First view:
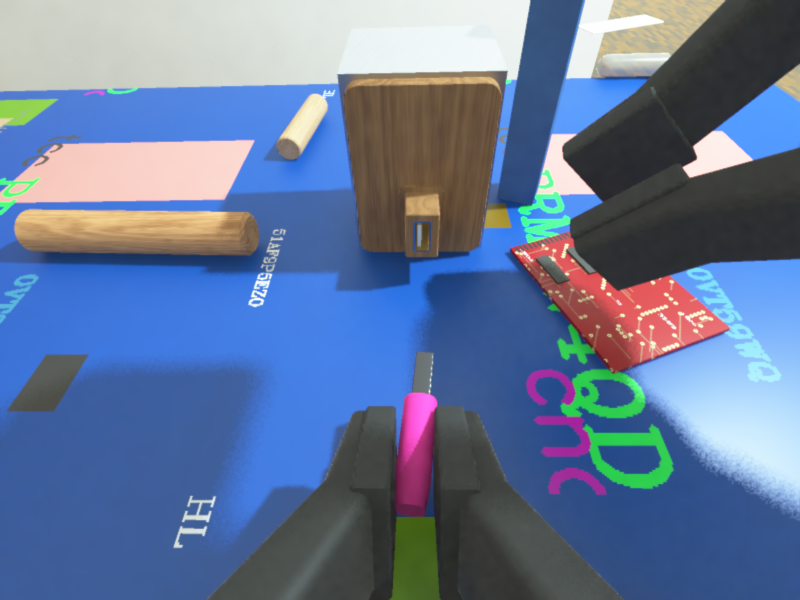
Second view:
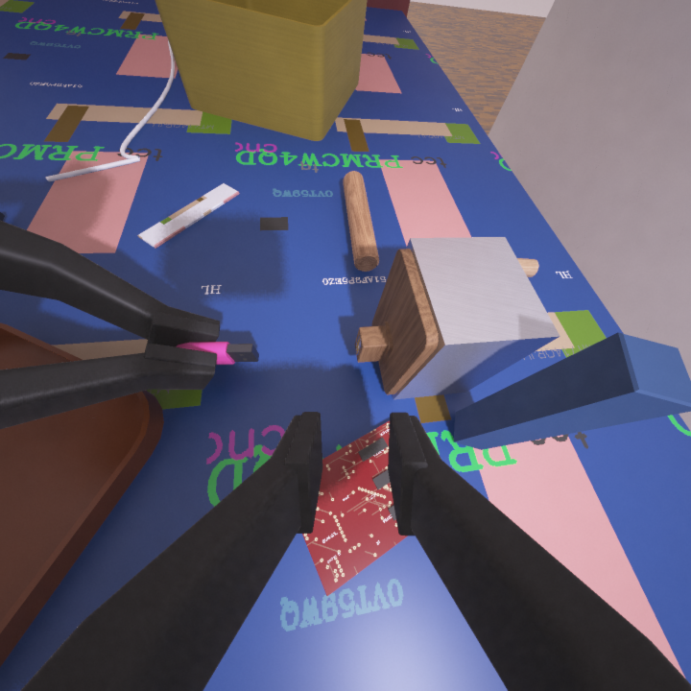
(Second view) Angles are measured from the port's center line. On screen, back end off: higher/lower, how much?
Higher, 3°
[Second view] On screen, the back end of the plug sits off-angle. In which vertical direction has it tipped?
Up
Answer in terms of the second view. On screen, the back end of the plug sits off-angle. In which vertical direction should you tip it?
Down
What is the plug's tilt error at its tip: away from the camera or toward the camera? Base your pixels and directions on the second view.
The tip is off by 7° toward the camera.
